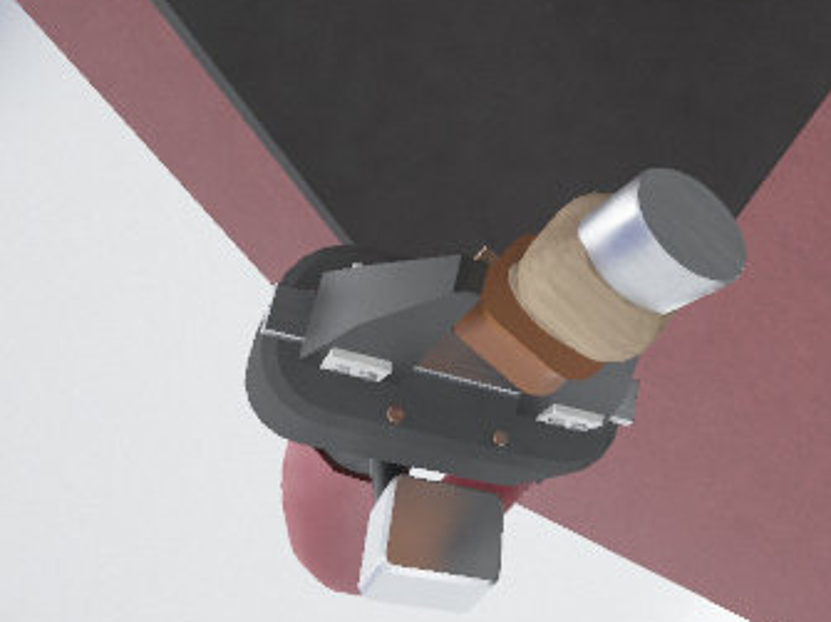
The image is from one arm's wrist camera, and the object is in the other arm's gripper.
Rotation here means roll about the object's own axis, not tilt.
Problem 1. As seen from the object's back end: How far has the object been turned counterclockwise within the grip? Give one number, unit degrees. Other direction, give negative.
+26.4
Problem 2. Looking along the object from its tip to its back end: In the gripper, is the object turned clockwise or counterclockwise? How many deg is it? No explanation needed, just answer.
clockwise, 26.4°
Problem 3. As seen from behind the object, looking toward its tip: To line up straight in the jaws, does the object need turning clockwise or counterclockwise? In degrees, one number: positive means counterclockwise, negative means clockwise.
-26.4
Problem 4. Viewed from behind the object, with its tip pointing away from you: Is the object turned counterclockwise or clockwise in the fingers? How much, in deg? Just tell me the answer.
counterclockwise, 26.4°
